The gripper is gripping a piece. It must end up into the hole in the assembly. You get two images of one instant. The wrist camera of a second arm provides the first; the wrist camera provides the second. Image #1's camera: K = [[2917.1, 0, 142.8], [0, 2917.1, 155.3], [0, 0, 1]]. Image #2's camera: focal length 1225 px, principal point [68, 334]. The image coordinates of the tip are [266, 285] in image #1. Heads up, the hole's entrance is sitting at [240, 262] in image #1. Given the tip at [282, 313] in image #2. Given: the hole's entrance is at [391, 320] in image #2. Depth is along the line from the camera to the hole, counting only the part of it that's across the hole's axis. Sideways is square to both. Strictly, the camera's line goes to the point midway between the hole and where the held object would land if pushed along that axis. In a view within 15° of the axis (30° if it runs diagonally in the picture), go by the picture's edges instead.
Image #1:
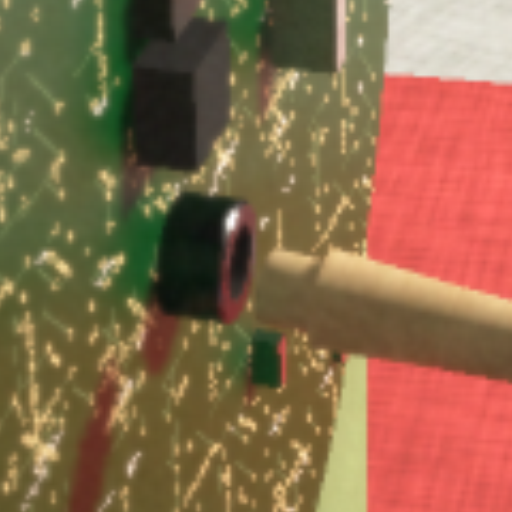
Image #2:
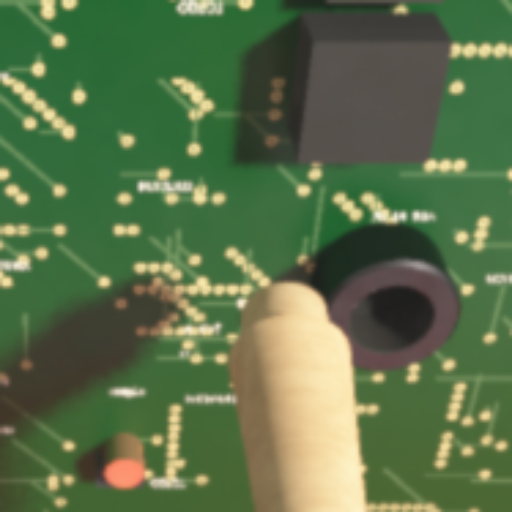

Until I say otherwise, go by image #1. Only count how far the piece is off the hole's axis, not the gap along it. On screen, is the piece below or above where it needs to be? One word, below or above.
below
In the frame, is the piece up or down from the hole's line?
It's down from the line in the frame.
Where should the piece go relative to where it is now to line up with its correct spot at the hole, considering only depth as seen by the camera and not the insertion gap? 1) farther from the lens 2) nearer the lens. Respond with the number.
1
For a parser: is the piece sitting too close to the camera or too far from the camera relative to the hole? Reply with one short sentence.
It is too close to the camera.
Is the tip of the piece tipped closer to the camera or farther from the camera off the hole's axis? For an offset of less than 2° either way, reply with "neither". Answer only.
neither
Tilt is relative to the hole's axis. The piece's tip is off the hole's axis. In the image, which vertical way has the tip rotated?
Up
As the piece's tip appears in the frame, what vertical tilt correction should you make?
Tip tilted down
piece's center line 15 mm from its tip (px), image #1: [423, 322]
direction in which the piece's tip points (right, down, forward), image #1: [-0.94, -0.21, 0.29]
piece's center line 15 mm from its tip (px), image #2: [301, 448]
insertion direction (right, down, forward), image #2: [0.00, -0.61, 0.79]
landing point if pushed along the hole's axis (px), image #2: [272, 272]
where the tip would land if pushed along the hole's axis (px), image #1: [204, 276]
